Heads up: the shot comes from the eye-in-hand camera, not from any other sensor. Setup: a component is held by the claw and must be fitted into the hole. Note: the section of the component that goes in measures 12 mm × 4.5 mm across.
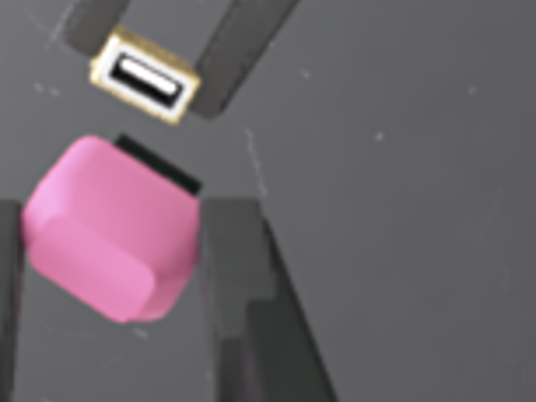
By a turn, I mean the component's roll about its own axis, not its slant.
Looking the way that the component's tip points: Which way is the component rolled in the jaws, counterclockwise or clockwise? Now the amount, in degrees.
30.0° clockwise
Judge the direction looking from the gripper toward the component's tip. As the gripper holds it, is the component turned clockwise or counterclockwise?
clockwise
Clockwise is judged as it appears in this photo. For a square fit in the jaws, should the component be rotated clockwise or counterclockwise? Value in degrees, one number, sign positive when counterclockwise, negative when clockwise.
+30.0
